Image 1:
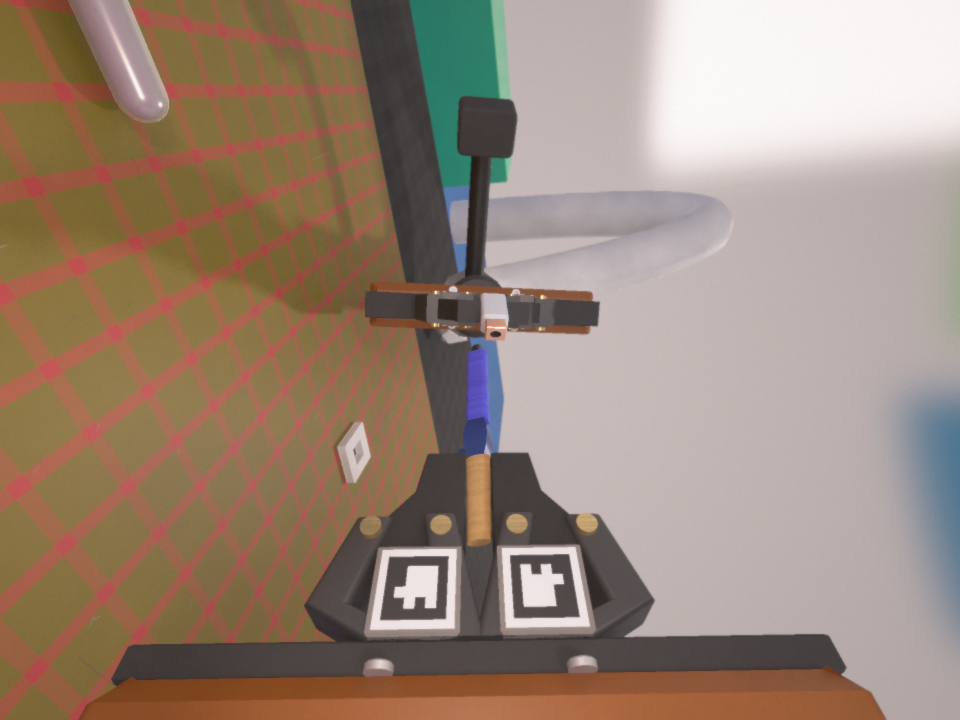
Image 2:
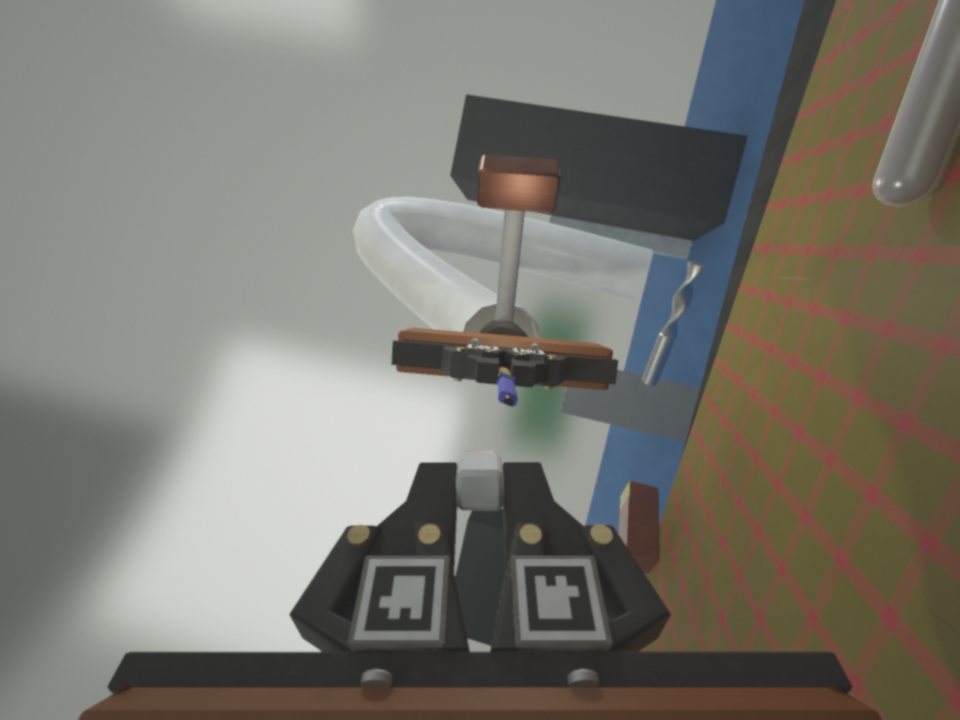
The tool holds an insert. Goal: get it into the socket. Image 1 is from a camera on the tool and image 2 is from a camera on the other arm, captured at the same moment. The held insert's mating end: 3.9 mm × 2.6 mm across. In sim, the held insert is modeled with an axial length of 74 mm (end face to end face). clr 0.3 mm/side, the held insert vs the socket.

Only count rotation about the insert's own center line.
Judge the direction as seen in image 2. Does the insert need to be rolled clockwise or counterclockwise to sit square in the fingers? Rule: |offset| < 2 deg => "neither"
counterclockwise
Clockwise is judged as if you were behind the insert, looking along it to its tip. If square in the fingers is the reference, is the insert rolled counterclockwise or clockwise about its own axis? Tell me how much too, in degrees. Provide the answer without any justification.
counterclockwise, 17 deg
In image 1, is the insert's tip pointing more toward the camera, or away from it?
away
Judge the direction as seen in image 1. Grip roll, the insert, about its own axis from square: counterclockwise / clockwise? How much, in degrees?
counterclockwise, 17 deg
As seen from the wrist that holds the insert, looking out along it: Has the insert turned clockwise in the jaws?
no
